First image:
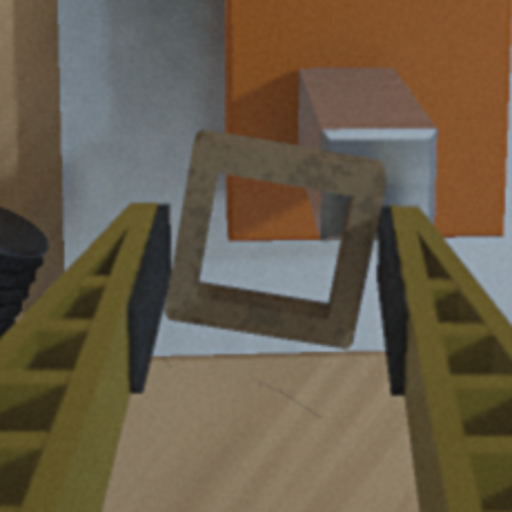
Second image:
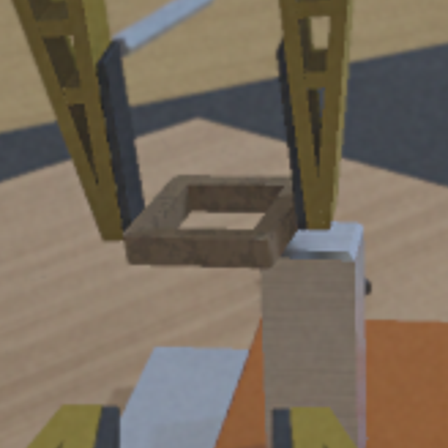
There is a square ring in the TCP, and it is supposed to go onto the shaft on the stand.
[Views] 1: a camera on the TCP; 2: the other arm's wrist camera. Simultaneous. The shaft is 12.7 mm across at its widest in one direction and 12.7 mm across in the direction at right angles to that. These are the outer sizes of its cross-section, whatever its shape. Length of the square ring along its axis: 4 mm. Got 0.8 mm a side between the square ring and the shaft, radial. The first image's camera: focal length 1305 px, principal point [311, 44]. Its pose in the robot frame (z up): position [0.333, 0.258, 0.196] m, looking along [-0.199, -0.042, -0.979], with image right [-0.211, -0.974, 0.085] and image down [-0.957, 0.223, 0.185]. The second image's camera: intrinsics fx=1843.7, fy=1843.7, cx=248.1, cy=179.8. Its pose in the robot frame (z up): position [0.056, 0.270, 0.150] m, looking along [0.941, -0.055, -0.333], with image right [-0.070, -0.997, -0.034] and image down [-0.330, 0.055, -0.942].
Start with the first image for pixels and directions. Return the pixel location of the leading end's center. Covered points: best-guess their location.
[275, 232]

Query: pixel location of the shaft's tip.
[379, 187]

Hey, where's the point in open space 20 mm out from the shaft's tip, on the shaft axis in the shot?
[408, 249]

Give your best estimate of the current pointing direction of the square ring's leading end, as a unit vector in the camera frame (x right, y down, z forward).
[0.00, -0.24, 0.97]

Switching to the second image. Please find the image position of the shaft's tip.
[312, 235]

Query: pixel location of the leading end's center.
[223, 234]

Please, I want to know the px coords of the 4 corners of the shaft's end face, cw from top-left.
[278, 220], [356, 222], [348, 251], [266, 249]

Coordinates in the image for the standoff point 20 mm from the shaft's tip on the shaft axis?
[309, 94]

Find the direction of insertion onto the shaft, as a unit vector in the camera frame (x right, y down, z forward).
[0.03, 0.94, 0.33]

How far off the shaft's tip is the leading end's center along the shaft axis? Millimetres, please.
1.5 mm

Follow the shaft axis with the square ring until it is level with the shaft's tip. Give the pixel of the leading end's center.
[223, 245]

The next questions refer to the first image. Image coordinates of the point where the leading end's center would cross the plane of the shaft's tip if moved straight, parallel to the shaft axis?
[274, 227]

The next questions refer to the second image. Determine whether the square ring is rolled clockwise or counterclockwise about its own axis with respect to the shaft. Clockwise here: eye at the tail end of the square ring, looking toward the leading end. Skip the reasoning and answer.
clockwise

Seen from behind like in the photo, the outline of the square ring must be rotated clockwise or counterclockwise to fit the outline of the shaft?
counterclockwise

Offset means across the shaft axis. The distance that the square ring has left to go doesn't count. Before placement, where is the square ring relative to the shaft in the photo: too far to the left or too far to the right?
It's too far to the left.

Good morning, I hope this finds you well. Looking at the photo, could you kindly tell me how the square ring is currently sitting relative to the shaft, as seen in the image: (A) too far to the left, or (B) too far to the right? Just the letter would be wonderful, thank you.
A

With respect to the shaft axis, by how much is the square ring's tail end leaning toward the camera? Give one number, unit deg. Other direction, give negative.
3

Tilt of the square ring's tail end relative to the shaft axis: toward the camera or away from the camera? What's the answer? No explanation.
toward

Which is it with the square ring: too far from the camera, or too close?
Too close to the camera, 2.5 mm.

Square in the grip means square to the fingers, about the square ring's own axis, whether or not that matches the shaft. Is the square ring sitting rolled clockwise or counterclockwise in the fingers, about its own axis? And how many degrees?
clockwise, 10°
